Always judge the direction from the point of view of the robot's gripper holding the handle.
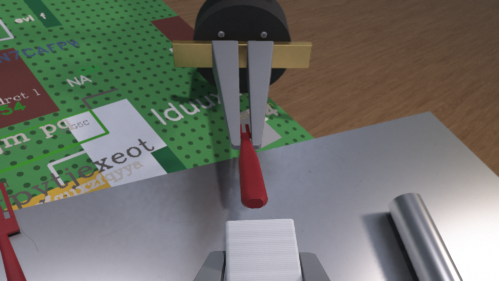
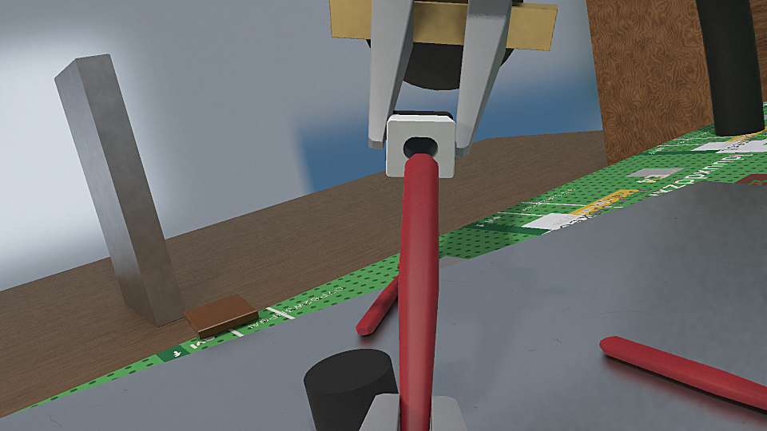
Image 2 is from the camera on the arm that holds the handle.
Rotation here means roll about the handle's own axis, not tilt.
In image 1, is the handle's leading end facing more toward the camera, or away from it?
toward
